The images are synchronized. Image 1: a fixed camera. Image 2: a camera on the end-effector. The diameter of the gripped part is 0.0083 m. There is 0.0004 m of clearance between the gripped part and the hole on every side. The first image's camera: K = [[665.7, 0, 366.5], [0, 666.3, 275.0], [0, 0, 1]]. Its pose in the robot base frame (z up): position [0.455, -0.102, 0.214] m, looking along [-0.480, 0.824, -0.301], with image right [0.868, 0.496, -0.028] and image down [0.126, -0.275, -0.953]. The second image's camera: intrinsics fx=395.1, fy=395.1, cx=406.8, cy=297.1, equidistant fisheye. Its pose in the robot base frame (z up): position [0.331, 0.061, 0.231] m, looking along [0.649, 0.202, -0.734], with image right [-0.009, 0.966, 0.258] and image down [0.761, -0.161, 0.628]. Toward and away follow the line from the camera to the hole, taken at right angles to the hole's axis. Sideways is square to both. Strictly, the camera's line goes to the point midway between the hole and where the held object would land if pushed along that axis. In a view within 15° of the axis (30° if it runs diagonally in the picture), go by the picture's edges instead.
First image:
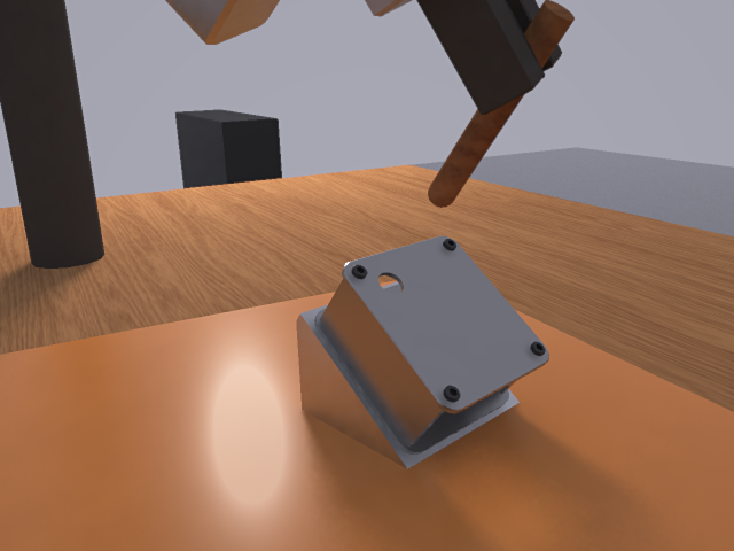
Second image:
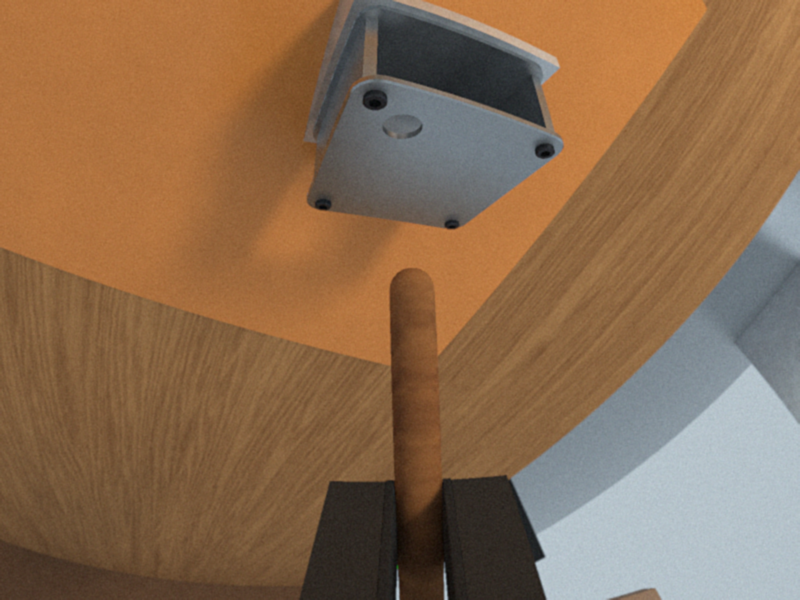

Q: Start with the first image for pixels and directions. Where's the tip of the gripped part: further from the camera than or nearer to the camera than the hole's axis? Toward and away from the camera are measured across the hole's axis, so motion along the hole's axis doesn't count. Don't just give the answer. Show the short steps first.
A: The first image: tip at [435, 203], hole at [391, 283]
The second image: tip at [411, 269], hole at [402, 127]
Let g be the gap along the axis, d the offset away from the first image's camera, and s the offset to the right in the first image
s ≈ -1.9 mm
In the first image it looks 27.1 mm out along the axis: 0.75 g + 0.66 d = 27.1
In the second image it looks 0.9 mm across the axis (right is positive): 1.0 d + 0.08 s = 0.9
Solving: g = 35.2 mm, d = 1.1 mm
Final answer: further

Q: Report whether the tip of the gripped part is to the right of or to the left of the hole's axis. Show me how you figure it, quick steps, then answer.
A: Tip at [435, 203], hole at [391, 283]
Gap along the axis ≈ 35.1 mm
Pushed straight in, it lands at [387, 278]
Its miss has a component of 5.6 px to the left
Scale that way ≈ 3.02 px/mm
Offset = 5.6 / 3.02 = 1.9 mm
Final answer: left

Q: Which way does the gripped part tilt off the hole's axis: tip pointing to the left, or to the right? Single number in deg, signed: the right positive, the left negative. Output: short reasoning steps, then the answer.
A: Tip at [435, 203]
50 mm back along its center line: [528, 59]
If it were straight, that would be at [527, 59]
The difference has a component of 0.1 px to the right
At about 4.04 px/mm, that's 0.1 / 4.04 = 0.0 mm
Its back end leans asin(0.0 / 50) = 0° that way
Final answer: 0
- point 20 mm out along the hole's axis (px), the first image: [417, 242]
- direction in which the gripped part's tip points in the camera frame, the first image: [-0.39, 0.64, 0.66]
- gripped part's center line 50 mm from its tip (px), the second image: [420, 540]
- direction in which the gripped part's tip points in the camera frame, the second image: [-0.03, -0.97, 0.25]
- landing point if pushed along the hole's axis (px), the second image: [406, 121]
